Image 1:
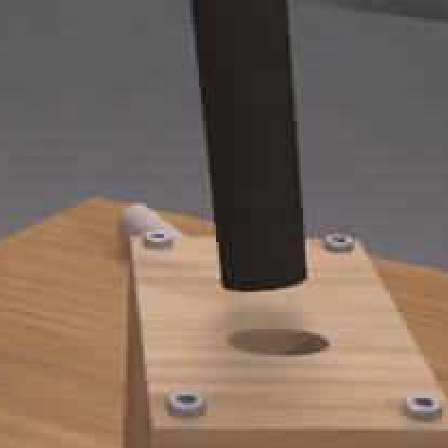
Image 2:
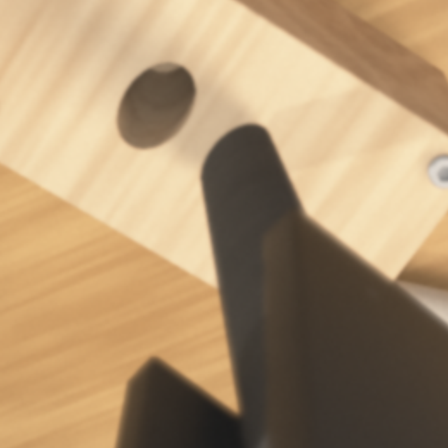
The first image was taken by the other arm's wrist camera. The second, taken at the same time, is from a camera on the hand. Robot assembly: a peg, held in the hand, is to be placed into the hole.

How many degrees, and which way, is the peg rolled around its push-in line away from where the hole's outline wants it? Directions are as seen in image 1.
6.7° clockwise.
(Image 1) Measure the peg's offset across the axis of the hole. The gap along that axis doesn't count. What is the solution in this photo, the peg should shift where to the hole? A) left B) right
B
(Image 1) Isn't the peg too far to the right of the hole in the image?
No
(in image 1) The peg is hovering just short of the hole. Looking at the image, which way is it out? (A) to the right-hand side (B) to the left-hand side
B
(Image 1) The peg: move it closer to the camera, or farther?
Closer
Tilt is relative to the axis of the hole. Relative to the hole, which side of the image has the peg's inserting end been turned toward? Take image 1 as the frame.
Right
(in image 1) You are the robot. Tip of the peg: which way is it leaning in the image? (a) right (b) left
a
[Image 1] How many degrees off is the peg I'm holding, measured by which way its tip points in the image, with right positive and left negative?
9.6°
